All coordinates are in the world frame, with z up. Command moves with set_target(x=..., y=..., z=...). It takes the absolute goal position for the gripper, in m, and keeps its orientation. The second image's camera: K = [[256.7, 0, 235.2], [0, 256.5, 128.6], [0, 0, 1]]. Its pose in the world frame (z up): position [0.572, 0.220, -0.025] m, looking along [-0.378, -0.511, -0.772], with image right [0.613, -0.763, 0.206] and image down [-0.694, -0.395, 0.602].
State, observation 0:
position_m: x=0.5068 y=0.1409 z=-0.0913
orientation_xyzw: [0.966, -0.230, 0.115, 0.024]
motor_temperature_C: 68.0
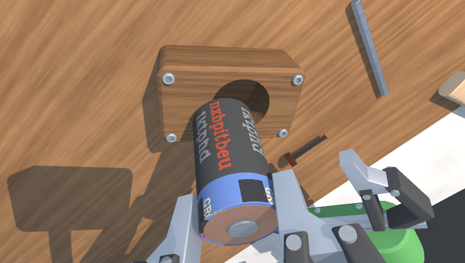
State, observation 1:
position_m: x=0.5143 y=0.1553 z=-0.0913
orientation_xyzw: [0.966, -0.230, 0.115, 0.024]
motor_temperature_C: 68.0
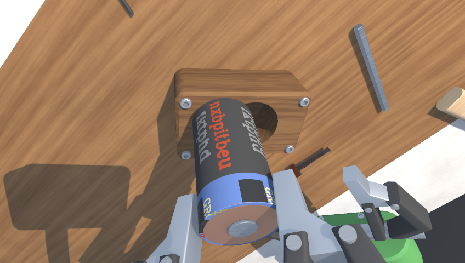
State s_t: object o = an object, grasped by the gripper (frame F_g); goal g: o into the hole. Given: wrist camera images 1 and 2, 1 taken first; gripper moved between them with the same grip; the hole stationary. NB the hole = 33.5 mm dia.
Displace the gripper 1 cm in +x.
set_target(x=0.5243, y=0.1553, z=-0.0913)
